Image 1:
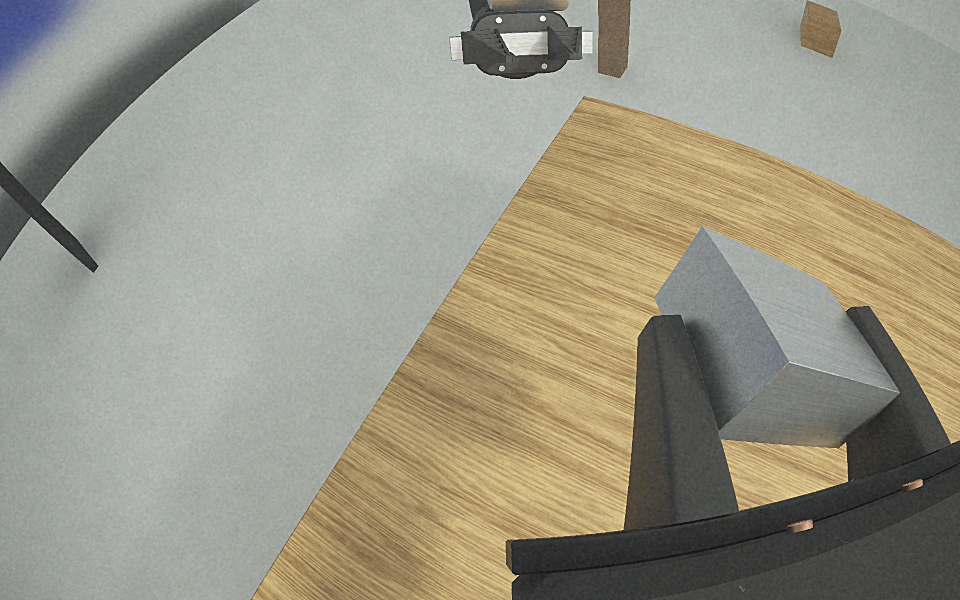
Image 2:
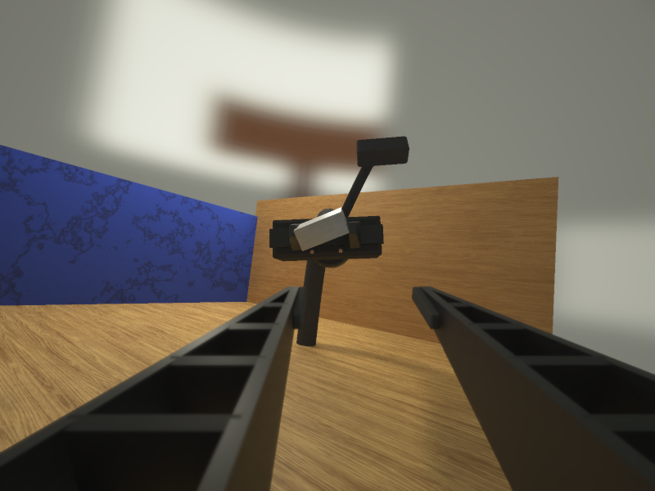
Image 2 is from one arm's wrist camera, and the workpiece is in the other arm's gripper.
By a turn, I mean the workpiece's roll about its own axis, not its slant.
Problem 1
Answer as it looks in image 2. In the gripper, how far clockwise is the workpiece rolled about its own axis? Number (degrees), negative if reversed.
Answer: -20
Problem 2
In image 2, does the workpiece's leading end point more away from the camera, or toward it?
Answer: Toward
